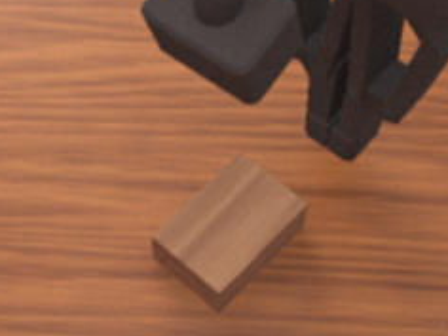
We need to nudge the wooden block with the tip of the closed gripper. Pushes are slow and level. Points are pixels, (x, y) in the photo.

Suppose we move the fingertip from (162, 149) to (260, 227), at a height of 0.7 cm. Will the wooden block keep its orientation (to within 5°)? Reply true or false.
false
